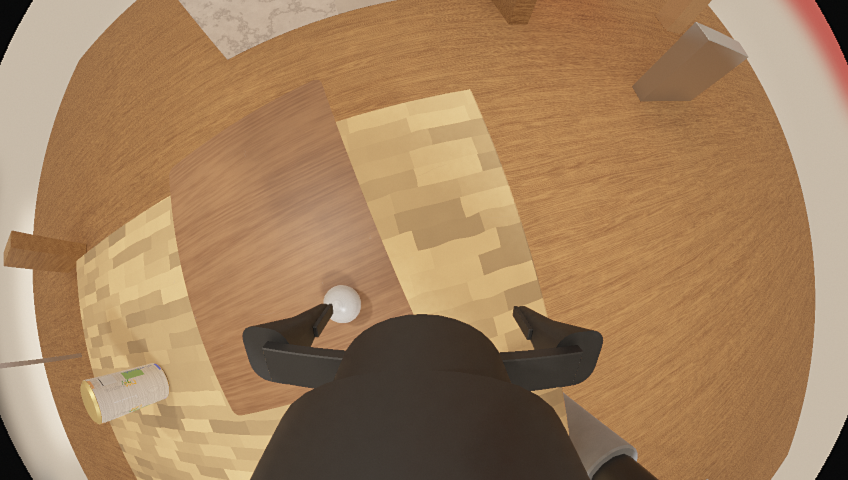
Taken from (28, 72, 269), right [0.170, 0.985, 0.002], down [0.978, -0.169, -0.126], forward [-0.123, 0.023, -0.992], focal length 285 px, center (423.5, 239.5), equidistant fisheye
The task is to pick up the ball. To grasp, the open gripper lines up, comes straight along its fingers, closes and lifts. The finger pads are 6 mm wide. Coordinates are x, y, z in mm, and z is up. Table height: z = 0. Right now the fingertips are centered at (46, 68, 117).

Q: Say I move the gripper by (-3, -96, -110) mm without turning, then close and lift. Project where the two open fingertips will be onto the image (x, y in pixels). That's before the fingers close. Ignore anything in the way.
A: (279, 304) and (373, 311)

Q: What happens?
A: A finger catches its edge, and pushes it aside.
